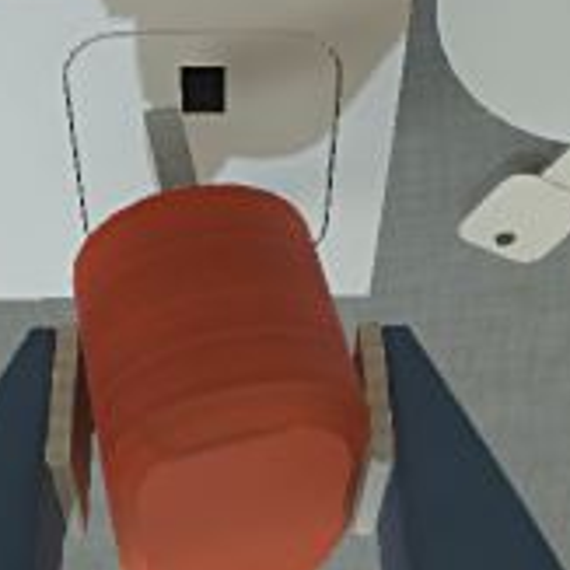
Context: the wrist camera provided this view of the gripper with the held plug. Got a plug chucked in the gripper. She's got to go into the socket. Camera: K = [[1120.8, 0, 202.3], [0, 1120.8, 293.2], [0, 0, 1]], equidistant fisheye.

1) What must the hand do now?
Swing the plug's tail end 11.1 degrees left, pivoting on its leading end. Shift the plug 5 mm right. Then slide it straight in.
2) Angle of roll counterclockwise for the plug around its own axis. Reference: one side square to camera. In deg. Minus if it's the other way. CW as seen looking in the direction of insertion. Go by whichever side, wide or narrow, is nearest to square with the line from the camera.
-6.6
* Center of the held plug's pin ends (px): (164, 191)
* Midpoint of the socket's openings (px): (204, 157)
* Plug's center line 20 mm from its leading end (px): (195, 322)
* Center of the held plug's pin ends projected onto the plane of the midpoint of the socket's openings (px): (165, 157)
